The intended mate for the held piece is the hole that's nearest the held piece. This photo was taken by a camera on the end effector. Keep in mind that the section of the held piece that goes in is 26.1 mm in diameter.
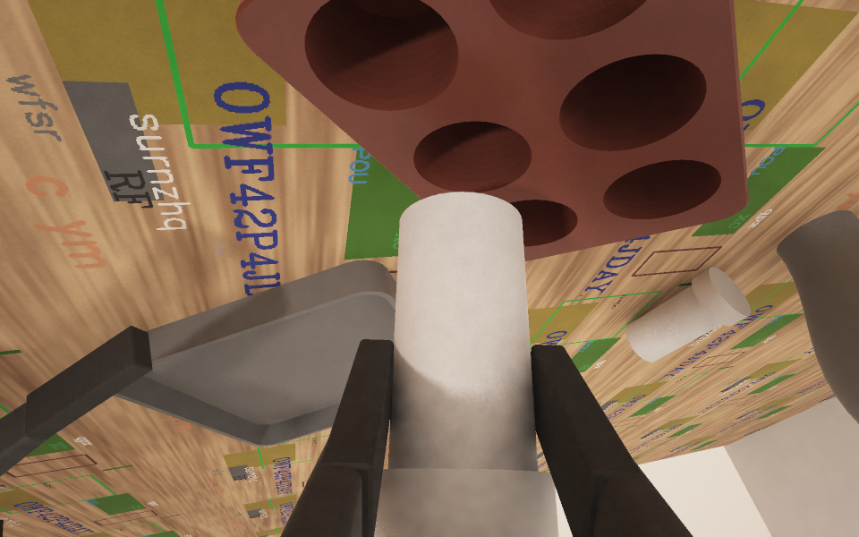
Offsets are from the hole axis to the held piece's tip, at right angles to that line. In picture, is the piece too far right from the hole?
No

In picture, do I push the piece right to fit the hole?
Yes

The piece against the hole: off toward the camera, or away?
toward the camera

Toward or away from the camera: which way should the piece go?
Away from the camera

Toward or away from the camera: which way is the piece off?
Toward the camera
